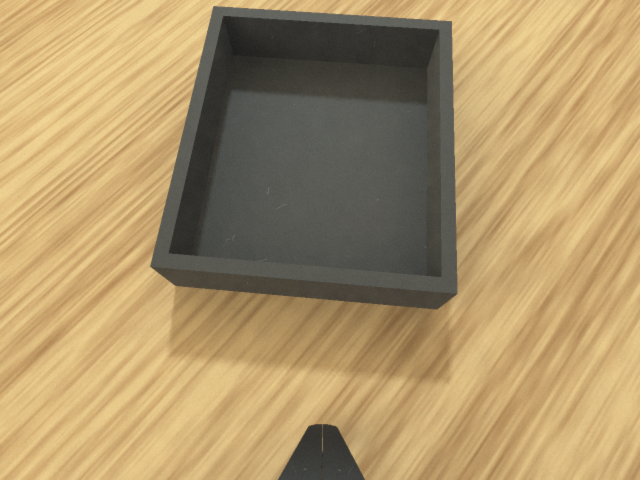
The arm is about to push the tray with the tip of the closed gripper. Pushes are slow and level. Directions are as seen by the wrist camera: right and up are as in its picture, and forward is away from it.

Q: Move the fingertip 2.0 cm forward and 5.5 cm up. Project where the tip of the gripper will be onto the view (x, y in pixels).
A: [321, 227]

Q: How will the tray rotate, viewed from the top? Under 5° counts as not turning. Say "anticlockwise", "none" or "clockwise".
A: none

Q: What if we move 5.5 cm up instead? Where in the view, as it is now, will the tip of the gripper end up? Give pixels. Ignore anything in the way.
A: [322, 222]
